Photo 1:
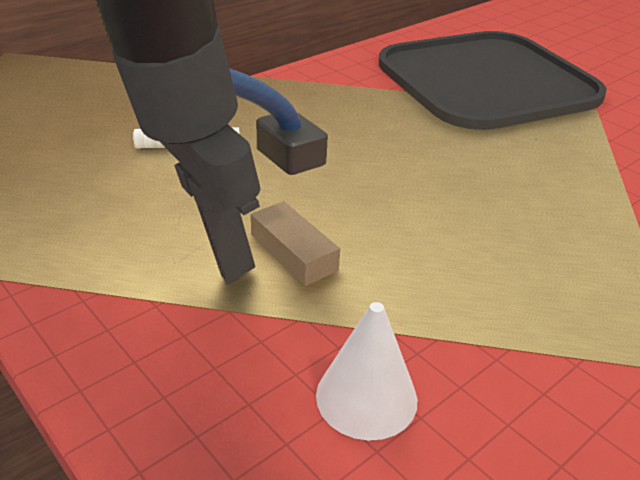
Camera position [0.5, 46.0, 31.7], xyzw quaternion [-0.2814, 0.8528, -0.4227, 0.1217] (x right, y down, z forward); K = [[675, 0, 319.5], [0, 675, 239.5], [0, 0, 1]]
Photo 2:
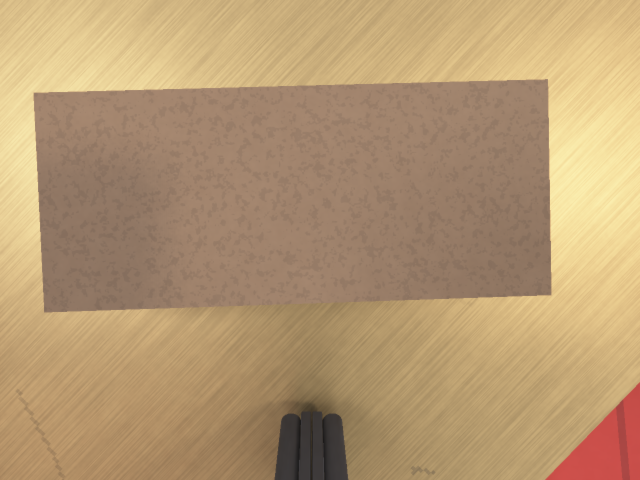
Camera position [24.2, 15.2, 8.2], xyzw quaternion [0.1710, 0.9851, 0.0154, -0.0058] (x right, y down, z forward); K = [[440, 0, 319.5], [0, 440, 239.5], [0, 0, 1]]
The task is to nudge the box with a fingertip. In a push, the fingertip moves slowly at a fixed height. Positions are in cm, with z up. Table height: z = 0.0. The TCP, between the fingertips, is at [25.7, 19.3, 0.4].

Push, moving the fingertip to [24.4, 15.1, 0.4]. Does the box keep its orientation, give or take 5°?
Yes.

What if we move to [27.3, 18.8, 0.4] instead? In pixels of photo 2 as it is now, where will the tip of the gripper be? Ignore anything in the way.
[218, 477]
